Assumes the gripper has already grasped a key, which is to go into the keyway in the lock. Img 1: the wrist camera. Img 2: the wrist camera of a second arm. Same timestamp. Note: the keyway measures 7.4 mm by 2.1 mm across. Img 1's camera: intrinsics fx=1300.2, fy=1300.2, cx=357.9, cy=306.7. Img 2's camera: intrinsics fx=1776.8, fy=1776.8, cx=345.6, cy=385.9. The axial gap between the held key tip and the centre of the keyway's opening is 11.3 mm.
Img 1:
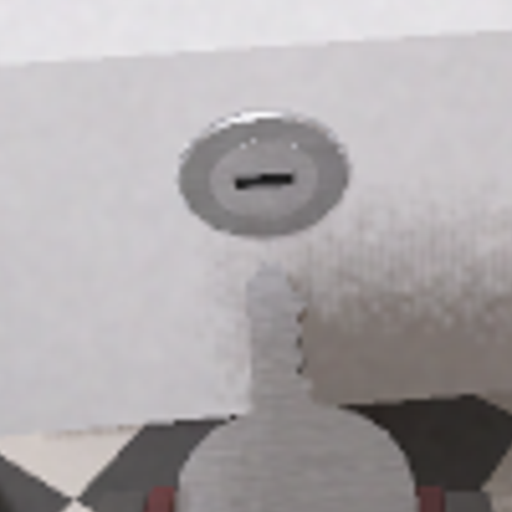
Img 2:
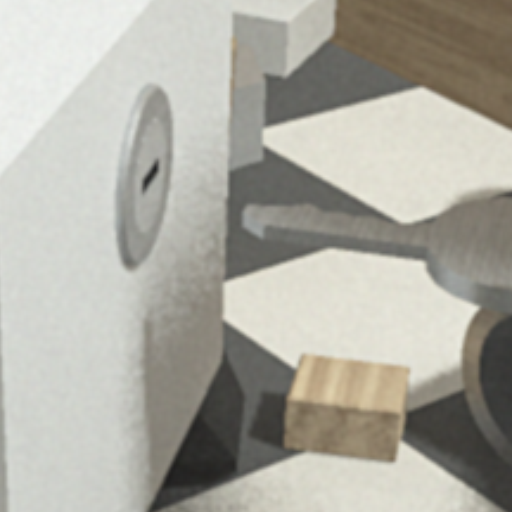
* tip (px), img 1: (273, 267)
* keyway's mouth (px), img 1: (264, 180)
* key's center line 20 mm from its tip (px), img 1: (286, 403)
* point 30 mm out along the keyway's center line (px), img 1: (283, 374)
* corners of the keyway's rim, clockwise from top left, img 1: (233, 176), (294, 172), (294, 184), (235, 189)
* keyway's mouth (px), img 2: (150, 176)
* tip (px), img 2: (245, 215)
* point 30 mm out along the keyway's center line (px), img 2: (406, 210)
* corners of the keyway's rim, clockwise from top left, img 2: (158, 155), (158, 171), (141, 197), (141, 180)
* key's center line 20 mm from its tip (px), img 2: (415, 238)
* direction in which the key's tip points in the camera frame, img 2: [-0.98, -0.15, 0.12]
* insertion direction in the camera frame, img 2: [-0.98, -0.15, 0.12]
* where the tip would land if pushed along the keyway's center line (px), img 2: (150, 202)
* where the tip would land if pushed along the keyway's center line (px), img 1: (267, 200)
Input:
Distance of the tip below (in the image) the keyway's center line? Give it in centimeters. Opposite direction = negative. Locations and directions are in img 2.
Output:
+0.3
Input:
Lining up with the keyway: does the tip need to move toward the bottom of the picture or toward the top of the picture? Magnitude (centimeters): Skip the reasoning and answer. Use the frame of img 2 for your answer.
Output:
0.3 cm up
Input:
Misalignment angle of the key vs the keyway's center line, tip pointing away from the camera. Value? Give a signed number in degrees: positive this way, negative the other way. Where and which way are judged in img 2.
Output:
0
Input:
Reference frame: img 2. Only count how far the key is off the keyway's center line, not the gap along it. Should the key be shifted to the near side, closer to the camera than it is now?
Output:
Yes
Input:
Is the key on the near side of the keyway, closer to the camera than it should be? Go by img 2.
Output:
No
